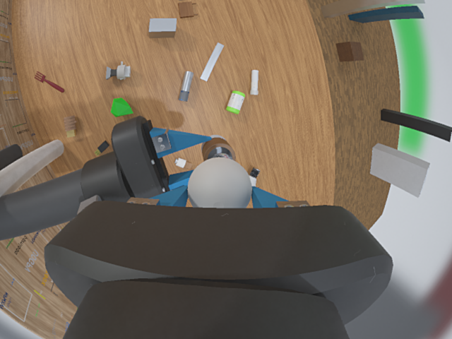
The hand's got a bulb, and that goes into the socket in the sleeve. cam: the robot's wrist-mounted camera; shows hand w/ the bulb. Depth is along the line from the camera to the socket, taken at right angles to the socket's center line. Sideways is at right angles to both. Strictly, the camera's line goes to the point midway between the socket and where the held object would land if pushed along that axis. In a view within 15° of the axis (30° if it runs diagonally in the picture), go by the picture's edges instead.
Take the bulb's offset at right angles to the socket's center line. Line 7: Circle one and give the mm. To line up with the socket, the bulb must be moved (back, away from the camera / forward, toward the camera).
Forward, toward the camera, 2 mm

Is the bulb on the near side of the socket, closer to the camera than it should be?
No

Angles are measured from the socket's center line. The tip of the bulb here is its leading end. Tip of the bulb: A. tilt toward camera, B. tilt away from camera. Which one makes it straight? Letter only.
A

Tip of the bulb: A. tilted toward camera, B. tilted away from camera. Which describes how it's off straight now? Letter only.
B

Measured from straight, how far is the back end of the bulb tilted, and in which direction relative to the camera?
8°, toward the camera

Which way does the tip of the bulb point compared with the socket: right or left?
Right

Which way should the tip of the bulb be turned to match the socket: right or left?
Left

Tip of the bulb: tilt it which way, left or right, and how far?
9° to the left
